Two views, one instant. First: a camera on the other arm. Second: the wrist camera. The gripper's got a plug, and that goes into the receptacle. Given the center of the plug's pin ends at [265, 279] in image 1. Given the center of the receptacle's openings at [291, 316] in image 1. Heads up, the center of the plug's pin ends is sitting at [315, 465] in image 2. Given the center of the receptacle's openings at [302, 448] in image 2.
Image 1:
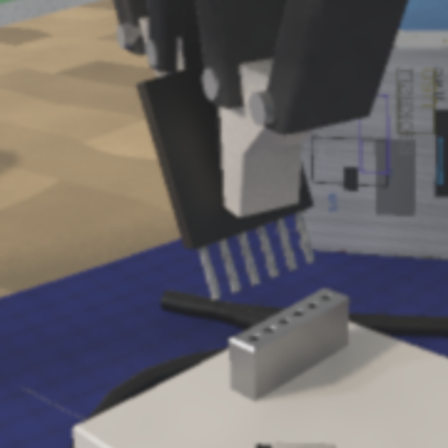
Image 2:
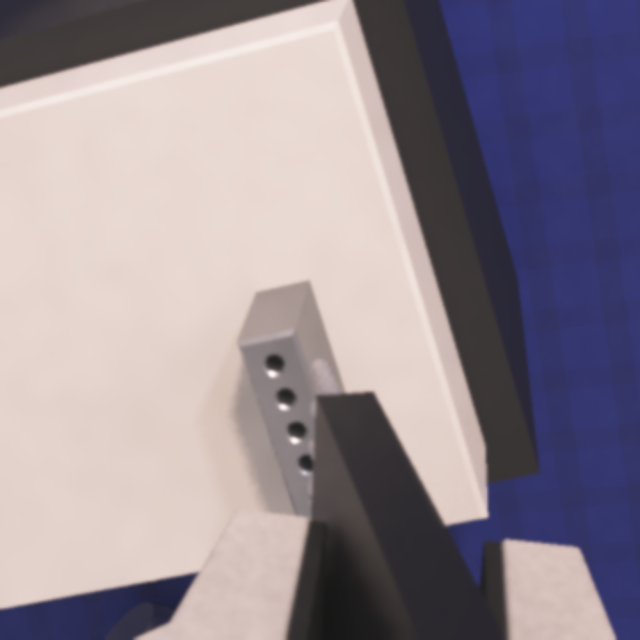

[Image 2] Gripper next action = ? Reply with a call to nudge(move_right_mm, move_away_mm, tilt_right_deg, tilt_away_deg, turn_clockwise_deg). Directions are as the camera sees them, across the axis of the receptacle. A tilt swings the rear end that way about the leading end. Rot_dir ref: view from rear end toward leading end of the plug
nudge(-1.5, 3.9, -18, 9, -19)

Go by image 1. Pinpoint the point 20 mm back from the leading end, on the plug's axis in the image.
[231, 162]

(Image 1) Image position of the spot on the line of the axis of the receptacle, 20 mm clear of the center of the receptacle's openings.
[289, 206]

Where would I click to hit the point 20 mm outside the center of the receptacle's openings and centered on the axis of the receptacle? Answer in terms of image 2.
[263, 615]

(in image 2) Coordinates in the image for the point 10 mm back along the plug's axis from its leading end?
[341, 536]

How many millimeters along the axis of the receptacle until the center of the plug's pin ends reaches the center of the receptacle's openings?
7 mm

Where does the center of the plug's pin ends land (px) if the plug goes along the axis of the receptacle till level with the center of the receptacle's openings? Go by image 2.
[325, 415]

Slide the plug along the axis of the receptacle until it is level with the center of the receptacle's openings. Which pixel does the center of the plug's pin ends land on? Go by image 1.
[266, 317]

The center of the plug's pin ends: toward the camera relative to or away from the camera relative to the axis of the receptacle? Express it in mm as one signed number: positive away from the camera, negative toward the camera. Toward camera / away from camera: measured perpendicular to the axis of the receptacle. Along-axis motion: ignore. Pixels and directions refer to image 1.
0

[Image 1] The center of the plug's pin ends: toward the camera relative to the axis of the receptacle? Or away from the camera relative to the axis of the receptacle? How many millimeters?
0 mm
